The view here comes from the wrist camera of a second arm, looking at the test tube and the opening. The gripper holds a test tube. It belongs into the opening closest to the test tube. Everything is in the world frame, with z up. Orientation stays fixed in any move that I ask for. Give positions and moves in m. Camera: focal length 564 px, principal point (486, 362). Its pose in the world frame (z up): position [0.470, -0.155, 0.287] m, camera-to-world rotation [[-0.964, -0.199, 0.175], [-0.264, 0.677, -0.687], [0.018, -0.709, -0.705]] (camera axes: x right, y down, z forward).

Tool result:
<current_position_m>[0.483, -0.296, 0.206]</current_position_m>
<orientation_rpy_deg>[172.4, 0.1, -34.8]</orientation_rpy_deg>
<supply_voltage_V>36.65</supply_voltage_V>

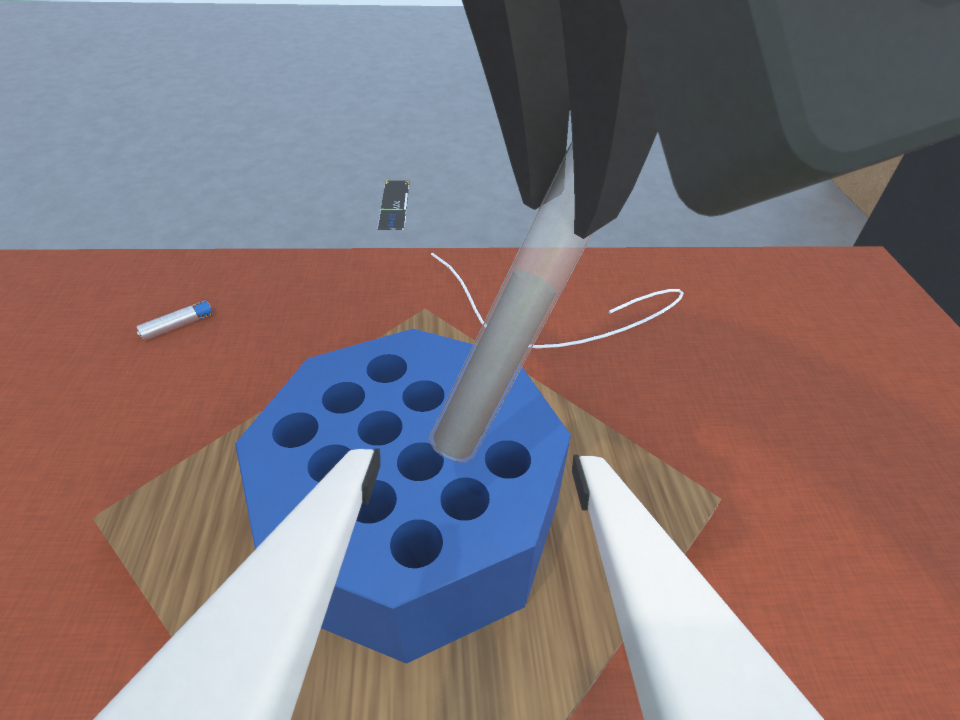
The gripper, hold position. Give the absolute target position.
[0.483, -0.296, 0.206]

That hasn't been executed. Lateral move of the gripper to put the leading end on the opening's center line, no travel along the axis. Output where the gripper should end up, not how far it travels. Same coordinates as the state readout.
[0.478, -0.295, 0.206]
